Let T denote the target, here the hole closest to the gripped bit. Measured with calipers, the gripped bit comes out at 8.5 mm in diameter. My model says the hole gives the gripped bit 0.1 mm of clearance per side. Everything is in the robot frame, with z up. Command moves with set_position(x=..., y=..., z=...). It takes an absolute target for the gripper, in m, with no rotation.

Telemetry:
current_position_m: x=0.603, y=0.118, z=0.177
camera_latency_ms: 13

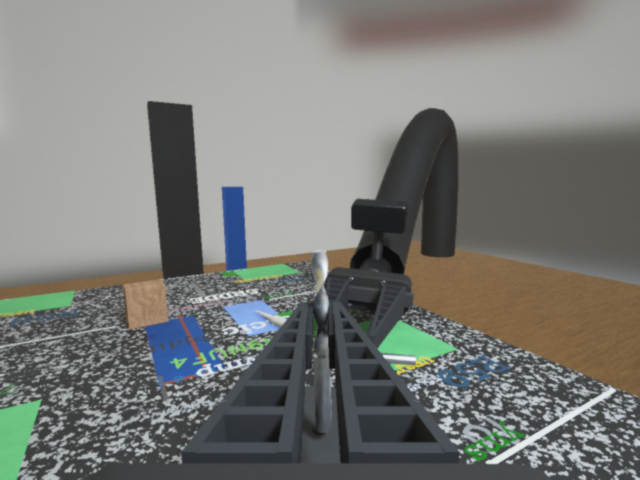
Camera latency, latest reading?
13 ms

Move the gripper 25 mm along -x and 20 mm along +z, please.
set_position(x=0.578, y=0.118, z=0.197)

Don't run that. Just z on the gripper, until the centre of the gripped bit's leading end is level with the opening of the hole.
set_position(x=0.603, y=0.118, z=0.170)
